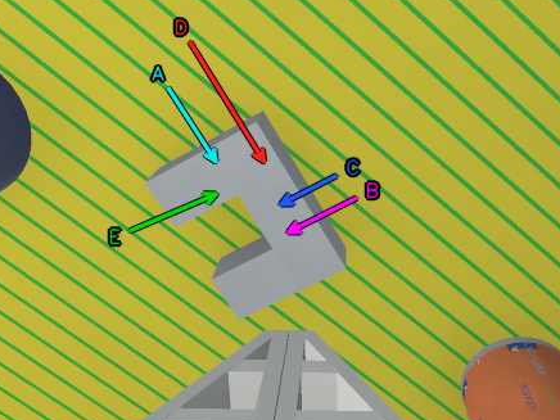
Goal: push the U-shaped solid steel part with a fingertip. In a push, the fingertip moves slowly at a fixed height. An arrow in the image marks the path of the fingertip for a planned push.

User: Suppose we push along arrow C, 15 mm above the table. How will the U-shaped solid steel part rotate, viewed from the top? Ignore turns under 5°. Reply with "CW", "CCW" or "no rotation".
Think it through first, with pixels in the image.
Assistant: The push goes from [336, 175] to [281, 204].
In the image, it goes mostly left.
The center of mass is at [257, 213].
The push's line passes through the center of mass.
Pushing left, through the center of mass, slides it with almost no turn.
Answer: no rotation
